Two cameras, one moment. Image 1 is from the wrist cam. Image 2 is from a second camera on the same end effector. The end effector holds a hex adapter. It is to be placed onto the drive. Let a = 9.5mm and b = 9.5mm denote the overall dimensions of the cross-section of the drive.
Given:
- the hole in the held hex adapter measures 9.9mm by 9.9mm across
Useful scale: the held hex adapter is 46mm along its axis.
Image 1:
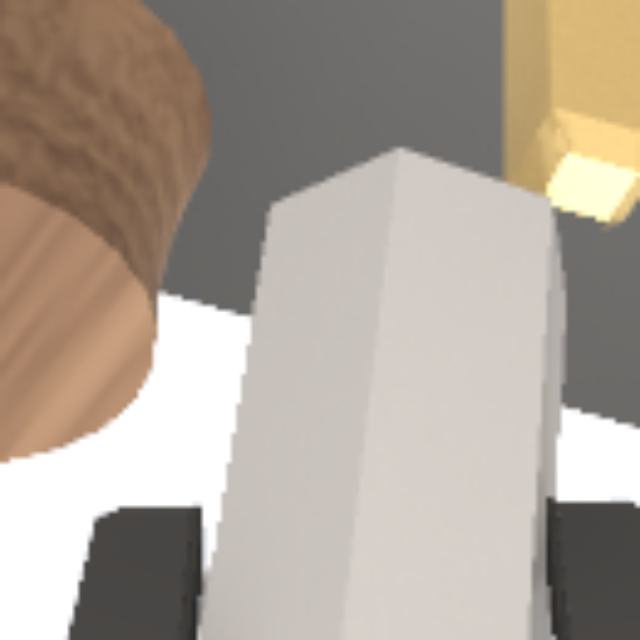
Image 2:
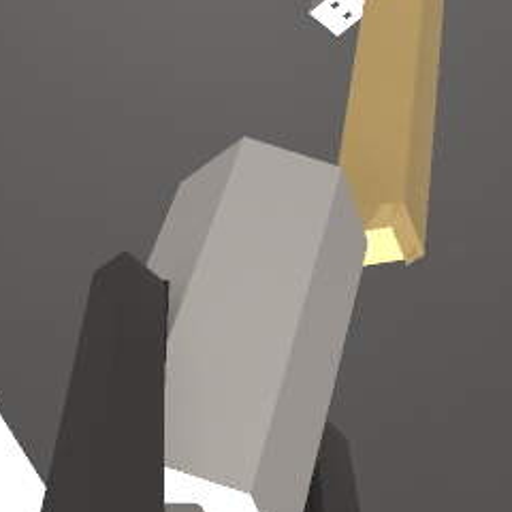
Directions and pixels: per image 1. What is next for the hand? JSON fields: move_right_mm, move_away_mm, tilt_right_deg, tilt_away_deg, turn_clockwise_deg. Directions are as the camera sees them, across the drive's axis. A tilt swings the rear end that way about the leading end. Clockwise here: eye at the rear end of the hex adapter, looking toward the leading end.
{"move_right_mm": 12.2, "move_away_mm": -5.6, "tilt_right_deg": 4, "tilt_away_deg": -3, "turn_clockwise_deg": -3}
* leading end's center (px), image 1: [421, 250]
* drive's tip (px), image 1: [588, 187]
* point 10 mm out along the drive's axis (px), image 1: [592, 293]
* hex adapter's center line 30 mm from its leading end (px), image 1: [383, 615]
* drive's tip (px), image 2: [375, 246]
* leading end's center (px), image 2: [274, 211]
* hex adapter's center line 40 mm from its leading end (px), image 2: [185, 485]
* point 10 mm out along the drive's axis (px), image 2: [368, 307]
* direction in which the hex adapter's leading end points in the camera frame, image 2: [0.21, -0.59, 0.78]
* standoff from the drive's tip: 1.0 mm
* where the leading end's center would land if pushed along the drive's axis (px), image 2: [276, 205]
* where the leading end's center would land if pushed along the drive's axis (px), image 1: [421, 240]

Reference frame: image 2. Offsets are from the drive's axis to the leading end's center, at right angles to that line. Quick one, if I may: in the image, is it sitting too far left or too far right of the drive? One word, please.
left

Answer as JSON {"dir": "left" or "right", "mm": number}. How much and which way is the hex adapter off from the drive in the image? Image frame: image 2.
{"dir": "left", "mm": 12.7}
